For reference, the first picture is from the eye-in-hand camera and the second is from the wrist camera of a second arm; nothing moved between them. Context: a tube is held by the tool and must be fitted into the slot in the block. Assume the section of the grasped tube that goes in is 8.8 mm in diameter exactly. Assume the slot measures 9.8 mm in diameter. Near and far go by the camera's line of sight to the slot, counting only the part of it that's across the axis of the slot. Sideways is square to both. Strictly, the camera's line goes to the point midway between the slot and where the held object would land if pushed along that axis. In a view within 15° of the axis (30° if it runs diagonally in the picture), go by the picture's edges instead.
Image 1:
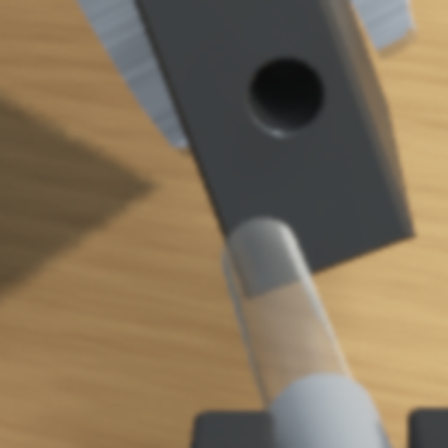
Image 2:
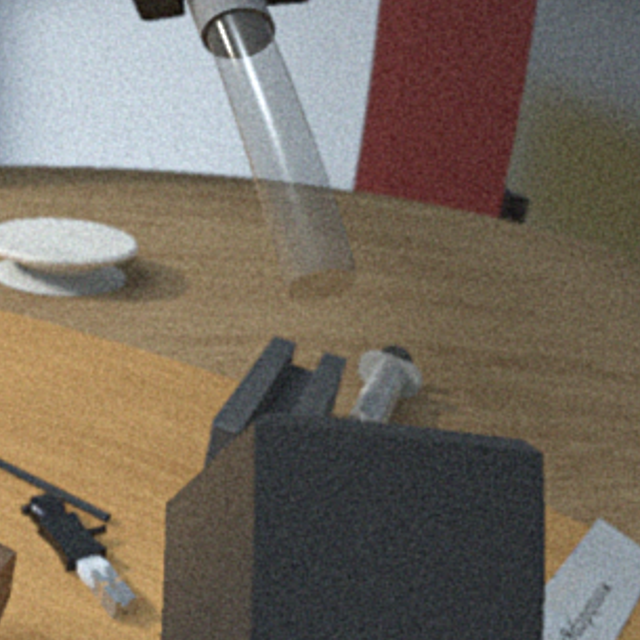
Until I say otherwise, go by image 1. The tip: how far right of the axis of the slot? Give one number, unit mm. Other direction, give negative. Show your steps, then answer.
Tip at (258, 252), slot at (285, 96)
Gap along the axis ≈ 23.1 mm
Pushed straight in, it lands at (261, 183)
Its miss has a component of 21.1 px left
Scale that way ≈ 7.71 px/mm
Offset = 21.1 / 7.71 = 2.7 mm
Answer: -2.7

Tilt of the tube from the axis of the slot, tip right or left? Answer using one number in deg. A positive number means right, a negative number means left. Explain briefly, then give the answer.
Tip at (258, 252)
30 mm back along its center line: (301, 376)
If it were straight, that would be at (251, 374)
The difference has a component of 49.8 px right
At about 10.4 px/mm, that's 49.8 / 10.4 = 4.8 mm
Its back end leans asin(4.8 / 30) = 9° that way, so its tip points left
Answer: -9

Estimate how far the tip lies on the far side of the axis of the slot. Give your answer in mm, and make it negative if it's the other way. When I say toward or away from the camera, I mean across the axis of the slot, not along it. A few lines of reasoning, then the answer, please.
Image 1: tip at (258, 252), slot at (285, 96)
Image 2: tip at (321, 284), slot at (299, 465)
Let g be the gap along the axis, d the offset away from image 1's camera, and s the offset to the right in image 1
s ≈ -2.7 mm
In image 1 it looks 17.5 mm out along the axis: 0.28 g + 0.96 d + 0.02 s = 17.5
In image 2 it looks 20.6 mm out along the axis: 0.98 g - 0.18 d - 0.01 s = 20.6
Solving: g = 23.1 mm, d = 11.5 mm
Answer: 11.5

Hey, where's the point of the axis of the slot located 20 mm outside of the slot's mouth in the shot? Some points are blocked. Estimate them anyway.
(285, 145)

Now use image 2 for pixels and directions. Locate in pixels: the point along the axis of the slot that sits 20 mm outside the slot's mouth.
(290, 268)

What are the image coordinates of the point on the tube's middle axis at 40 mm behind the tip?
(239, 35)

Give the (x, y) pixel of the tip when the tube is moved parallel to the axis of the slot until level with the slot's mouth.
(331, 485)
